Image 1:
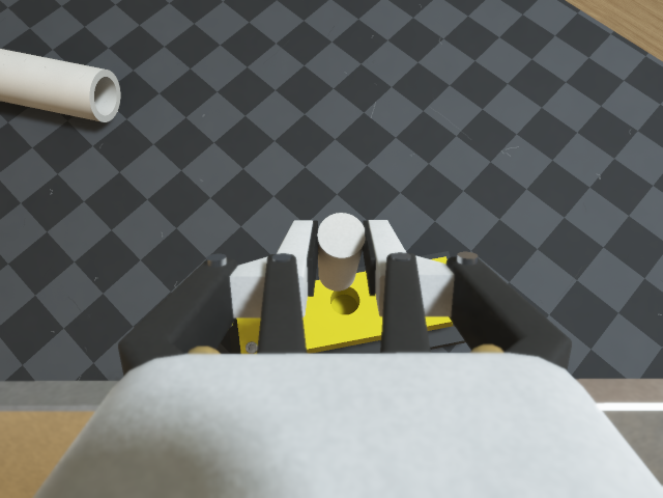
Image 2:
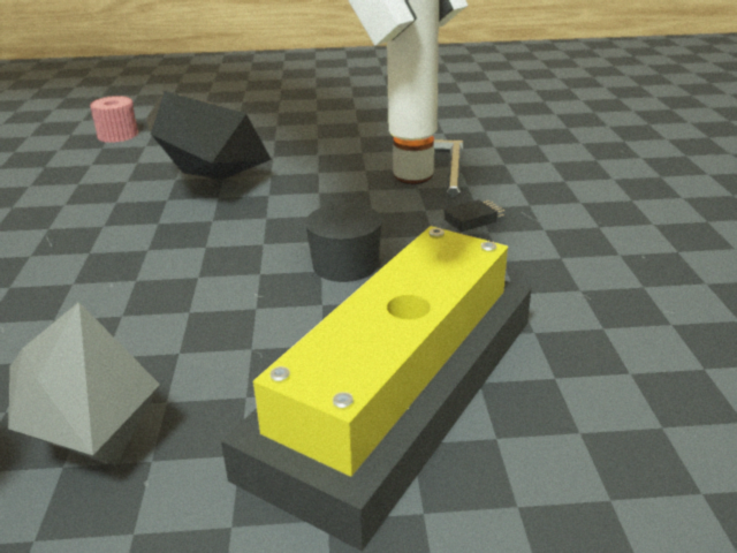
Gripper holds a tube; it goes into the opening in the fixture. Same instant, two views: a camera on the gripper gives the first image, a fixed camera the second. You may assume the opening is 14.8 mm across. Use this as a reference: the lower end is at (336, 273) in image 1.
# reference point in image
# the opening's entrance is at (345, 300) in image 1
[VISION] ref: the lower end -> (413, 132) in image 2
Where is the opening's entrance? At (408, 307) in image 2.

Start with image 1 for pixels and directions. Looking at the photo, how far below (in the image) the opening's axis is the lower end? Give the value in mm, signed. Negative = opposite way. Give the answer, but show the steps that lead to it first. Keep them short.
Lower end at (336, 273), opening at (345, 300)
Gap along the axis ≈ 58.7 mm
Pushed straight in, it lands at (336, 305)
Its miss has a component of 5.1 px down in the image
Scale that way ≈ 1.98 px/mm
Offset = 5.1 / 1.98 = 2.6 mm
Answer: 2.6

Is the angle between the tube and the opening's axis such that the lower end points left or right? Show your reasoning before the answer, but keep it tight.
Lower end at (336, 273)
30 mm back along its center line: (340, 247)
If it were straight, that would be at (337, 247)
The difference has a component of 2.9 px right
At about 3.17 px/mm, that's 2.9 / 3.17 = 0.9 mm
Its upper end leans asin(0.9 / 30) = 2° that way, so its lower end points left
Answer: left

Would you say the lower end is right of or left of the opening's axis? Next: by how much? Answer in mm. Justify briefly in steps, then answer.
Lower end at (336, 273), opening at (345, 300)
Gap along the axis ≈ 58.7 mm
Pushed straight in, it lands at (336, 305)
Its miss has a component of 8.4 px left
Scale that way ≈ 2.0 px/mm
Offset = 8.4 / 2.0 = 4.2 mm
Answer: left, 4.2 mm
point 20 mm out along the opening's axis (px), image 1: (345, 291)
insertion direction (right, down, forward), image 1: [0.01, 0.32, 0.95]
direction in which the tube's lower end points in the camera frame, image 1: [-0.02, 0.32, 0.95]
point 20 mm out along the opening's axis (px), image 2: (409, 254)
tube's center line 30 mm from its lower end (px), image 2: (412, 26)
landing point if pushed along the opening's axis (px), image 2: (410, 298)

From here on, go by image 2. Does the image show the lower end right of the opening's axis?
yes

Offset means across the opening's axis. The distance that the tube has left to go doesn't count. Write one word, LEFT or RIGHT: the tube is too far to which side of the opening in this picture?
RIGHT
